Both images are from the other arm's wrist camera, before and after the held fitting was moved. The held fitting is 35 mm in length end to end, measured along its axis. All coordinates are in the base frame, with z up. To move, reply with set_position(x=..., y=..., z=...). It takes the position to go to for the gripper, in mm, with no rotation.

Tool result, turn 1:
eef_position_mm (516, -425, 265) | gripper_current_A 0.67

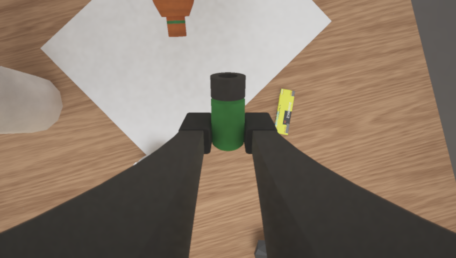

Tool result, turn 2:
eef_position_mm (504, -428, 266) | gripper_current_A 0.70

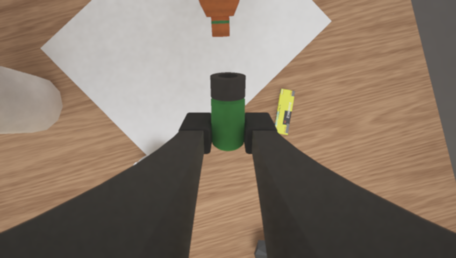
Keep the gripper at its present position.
set_position(x=504, y=-428, z=266)
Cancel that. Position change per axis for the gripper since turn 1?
(-12, -3, 1)
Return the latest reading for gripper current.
0.70 A
